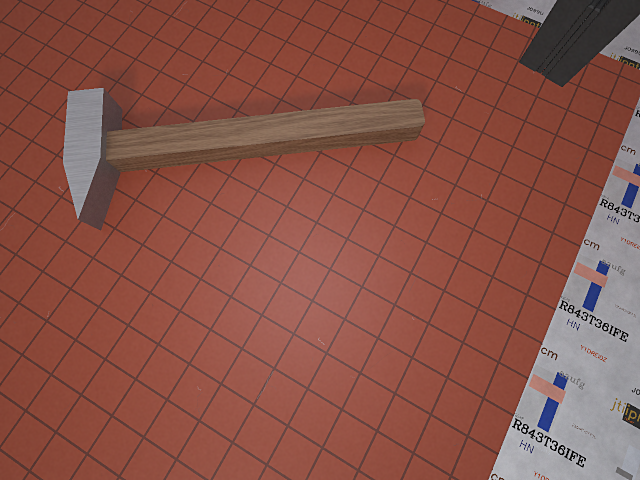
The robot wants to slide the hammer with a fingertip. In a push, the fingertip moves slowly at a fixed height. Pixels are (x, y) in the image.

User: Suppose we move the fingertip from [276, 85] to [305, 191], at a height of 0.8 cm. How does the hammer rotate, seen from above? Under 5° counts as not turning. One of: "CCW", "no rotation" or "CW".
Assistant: CW
